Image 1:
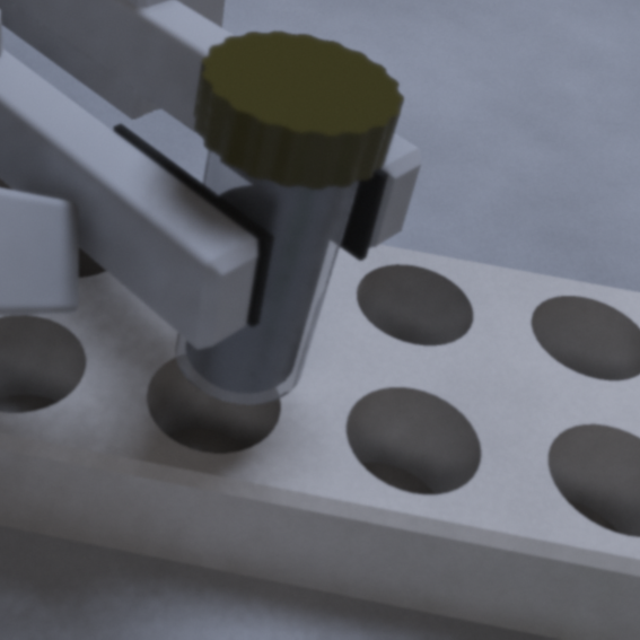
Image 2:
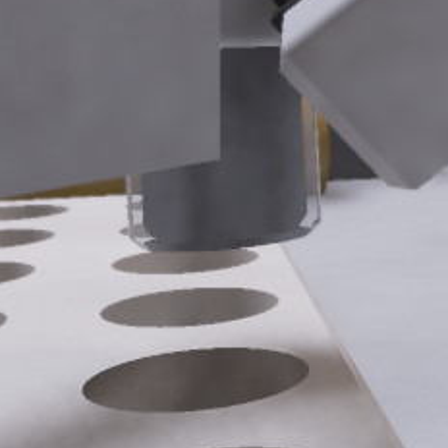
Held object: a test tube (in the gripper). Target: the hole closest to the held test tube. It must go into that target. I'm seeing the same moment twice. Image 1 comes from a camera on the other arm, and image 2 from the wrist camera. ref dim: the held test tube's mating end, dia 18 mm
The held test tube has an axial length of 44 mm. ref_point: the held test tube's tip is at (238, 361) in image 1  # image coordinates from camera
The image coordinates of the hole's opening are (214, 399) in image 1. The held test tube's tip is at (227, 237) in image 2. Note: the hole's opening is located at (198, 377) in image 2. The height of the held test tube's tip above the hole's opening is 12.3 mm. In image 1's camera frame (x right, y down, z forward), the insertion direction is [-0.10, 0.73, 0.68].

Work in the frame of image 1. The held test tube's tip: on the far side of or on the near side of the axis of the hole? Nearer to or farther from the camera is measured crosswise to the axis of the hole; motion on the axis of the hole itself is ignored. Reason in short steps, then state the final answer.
Image 1: tip at (238, 361), hole at (214, 399)
Image 2: tip at (227, 237), hole at (198, 377)
Let g be the gap along the axis, d the offset away from image 1's camera, and s the offset to the right in image 1
s ≈ 2.5 mm
In image 1 it looks 5.8 mm out along the axis: 0.66 g + 0.75 d - 0.01 s = 5.8
In image 2 it looks 12.6 mm out along the axis: 0.96 g - 0.01 d + 0.27 s = 12.6
Solving: g = 12.4 mm, d = -3.1 mm
=> Near side
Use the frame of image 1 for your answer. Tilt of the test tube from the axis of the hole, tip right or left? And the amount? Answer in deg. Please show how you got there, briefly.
Tip at (238, 361)
30 mm back along its center line: (278, 184)
If it were straight, that would be at (269, 187)
The difference has a component of 8.9 px right
At about 8.42 px/mm, that's 8.9 / 8.42 = 1.1 mm
Its rear end leans asin(1.1 / 30) = 2° that way, so its tip points left
=> 2° left
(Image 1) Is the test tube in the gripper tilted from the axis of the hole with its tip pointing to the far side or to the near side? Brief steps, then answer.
If it were straight, the test tube would be seen about 44° from end-on
It's seen about 46° from end-on
Its rear end leans 46 - 44 = 2° to the far side, so its tip points to the near side
=> Near side
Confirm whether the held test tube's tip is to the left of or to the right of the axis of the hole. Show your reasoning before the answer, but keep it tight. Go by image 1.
Tip at (238, 361), hole at (214, 399)
Gap along the axis ≈ 12.3 mm
Pushed straight in, it lands at (228, 417)
Its miss has a component of 16.9 px right
Scale that way ≈ 6.69 px/mm
Offset = 16.9 / 6.69 = 2.5 mm
=> Right
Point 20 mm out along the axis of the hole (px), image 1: (229, 303)
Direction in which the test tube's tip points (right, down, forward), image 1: [-0.14, 0.74, 0.66]
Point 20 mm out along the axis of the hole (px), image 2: (195, 162)
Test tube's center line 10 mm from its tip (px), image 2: (222, 133)
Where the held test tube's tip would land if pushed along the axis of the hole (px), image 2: (229, 366)
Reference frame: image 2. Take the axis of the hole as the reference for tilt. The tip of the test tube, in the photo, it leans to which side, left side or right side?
right
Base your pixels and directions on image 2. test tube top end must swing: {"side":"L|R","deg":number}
{"side":"R","deg":2}
